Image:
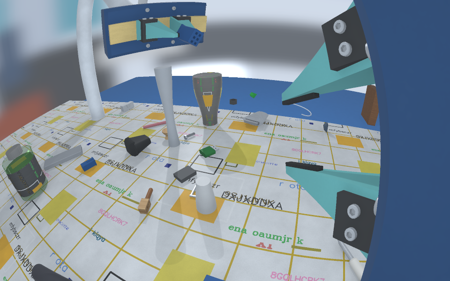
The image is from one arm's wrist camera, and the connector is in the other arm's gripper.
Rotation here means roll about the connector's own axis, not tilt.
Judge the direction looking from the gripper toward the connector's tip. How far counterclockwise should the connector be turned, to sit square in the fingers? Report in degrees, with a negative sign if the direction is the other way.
-31

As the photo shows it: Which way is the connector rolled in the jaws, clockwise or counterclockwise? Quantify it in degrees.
clockwise, 31°

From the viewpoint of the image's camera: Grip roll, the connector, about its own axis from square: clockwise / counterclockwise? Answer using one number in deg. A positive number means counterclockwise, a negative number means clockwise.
-31

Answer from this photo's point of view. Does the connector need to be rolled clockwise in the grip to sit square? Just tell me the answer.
no
